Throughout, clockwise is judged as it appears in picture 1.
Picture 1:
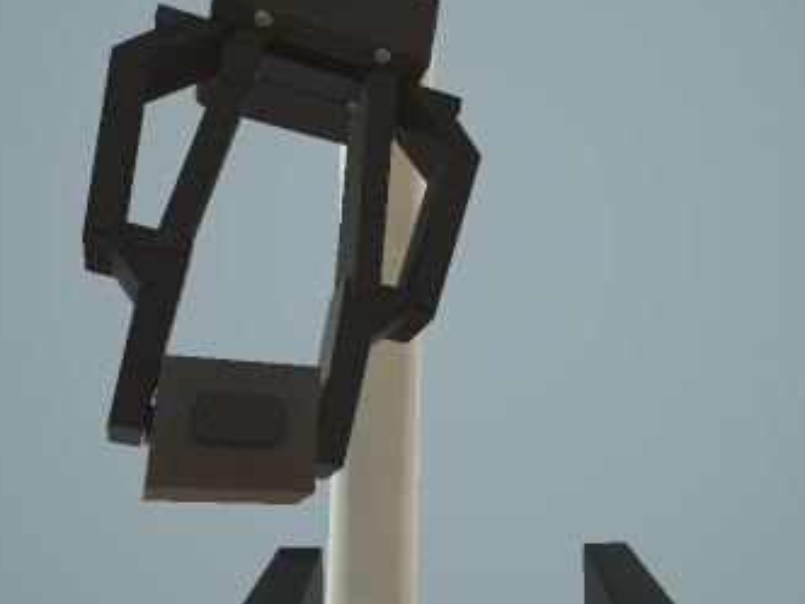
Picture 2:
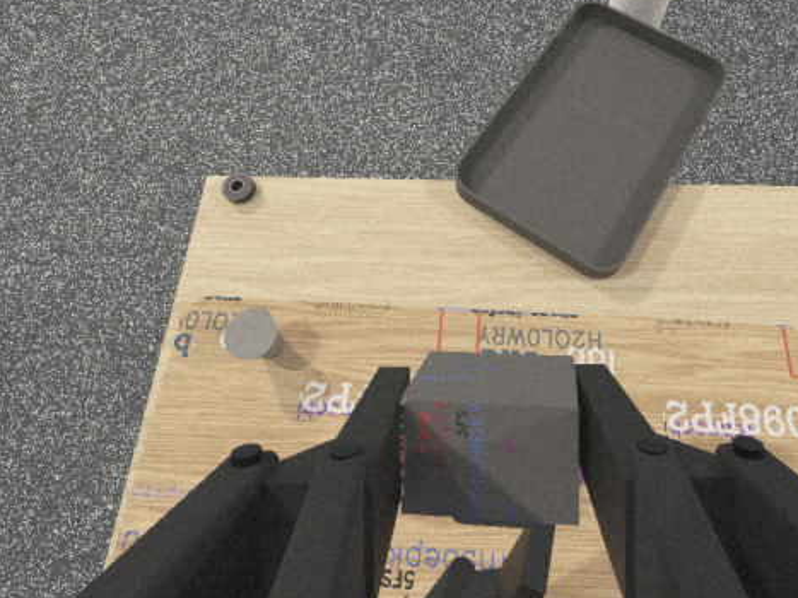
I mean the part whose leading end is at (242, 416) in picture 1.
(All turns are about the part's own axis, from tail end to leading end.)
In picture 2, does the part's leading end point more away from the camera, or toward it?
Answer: Away
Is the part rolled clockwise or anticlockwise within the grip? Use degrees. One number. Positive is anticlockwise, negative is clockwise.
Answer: 8
